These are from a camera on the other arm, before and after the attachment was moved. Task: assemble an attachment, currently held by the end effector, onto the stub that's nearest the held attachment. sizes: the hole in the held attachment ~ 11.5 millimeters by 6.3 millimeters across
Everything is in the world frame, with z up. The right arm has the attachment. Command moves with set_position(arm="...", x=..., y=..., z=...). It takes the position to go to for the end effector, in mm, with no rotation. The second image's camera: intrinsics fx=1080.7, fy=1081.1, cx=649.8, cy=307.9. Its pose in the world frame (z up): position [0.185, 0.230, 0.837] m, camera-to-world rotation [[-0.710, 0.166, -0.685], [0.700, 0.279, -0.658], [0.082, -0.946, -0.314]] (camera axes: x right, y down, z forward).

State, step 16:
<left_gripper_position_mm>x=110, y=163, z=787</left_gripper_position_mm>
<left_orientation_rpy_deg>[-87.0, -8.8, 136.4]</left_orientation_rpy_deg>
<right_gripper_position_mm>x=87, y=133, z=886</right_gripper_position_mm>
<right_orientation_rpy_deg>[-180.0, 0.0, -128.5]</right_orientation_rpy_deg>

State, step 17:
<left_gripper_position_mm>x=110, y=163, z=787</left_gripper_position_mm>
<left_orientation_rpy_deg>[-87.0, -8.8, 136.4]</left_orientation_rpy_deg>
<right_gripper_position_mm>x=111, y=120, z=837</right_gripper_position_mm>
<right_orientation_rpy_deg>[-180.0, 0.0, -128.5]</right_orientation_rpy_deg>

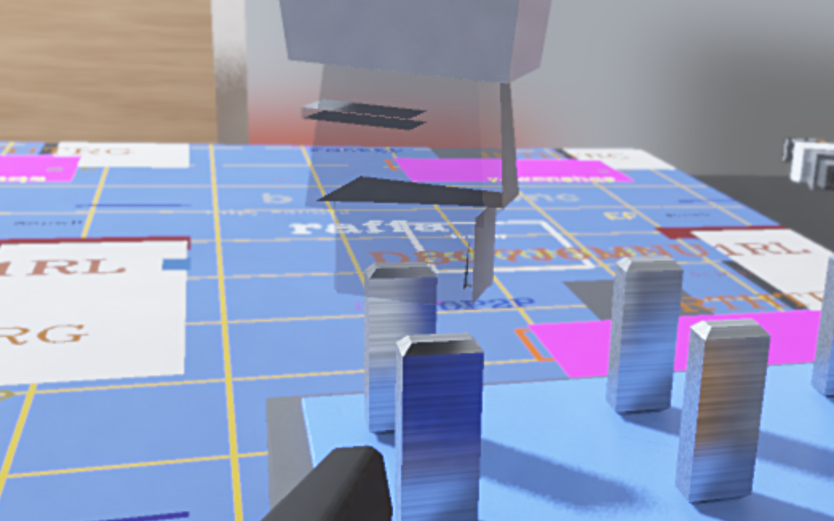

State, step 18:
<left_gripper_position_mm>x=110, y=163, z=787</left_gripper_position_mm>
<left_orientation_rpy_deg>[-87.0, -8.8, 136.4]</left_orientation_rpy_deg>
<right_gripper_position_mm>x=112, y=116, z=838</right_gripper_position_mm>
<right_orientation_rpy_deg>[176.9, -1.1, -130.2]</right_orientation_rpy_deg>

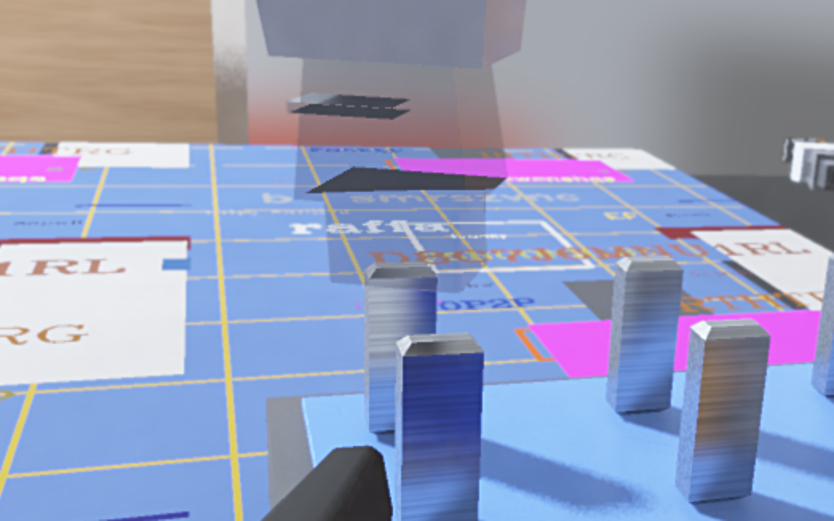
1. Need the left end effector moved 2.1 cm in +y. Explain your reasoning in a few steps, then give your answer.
Now at x=110, y=163, z=787
Move by x=0, y=21, z=0
x: 110 + 0 = 110
y: 163 + 21 = 184
z: 787 + 0 = 787
Answer: set_position(arm="left", x=110, y=184, z=787)
